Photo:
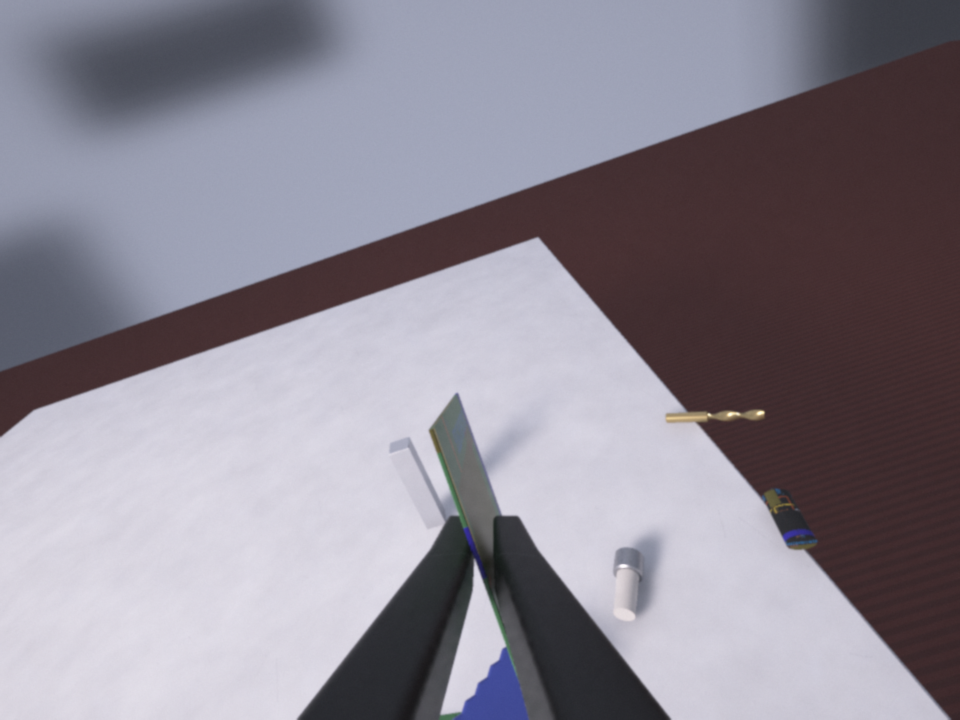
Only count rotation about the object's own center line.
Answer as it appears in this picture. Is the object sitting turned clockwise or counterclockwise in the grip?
counterclockwise
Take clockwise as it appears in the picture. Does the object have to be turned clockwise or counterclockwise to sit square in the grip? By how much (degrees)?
clockwise, 19.7°
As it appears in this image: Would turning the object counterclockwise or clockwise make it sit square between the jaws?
clockwise
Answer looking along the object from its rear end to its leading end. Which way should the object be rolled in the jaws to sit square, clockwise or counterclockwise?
clockwise
